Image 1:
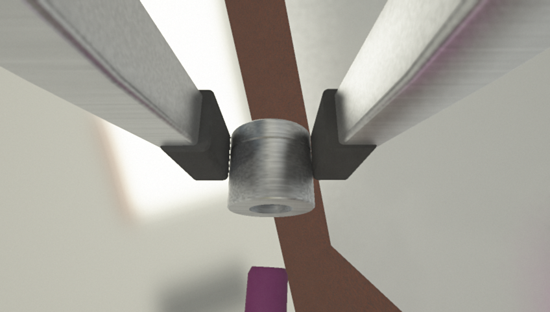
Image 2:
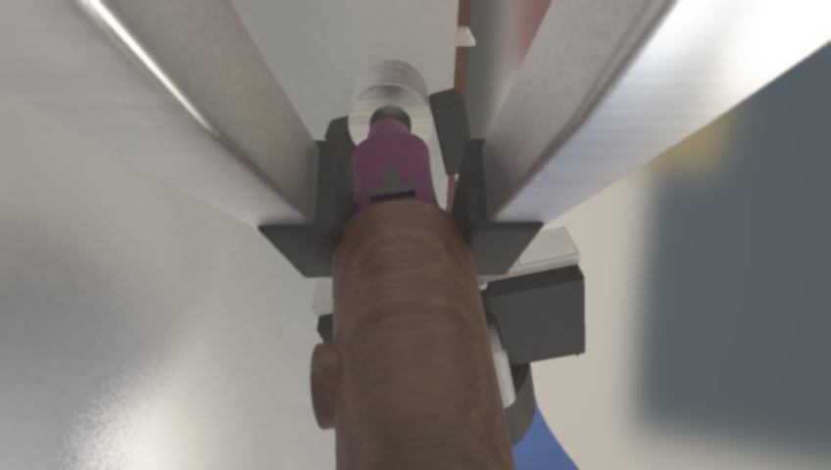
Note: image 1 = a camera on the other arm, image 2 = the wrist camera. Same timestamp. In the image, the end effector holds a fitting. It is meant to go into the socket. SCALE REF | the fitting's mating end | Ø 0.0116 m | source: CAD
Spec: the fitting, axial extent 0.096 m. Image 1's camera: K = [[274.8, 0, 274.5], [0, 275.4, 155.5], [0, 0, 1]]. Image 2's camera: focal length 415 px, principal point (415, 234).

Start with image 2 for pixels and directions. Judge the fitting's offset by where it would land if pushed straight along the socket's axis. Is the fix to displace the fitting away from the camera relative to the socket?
Yes

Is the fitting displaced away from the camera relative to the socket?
No

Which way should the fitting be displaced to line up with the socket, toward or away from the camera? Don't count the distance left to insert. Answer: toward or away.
away

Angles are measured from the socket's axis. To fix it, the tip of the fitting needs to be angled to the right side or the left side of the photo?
It needs to be angled to the right side.
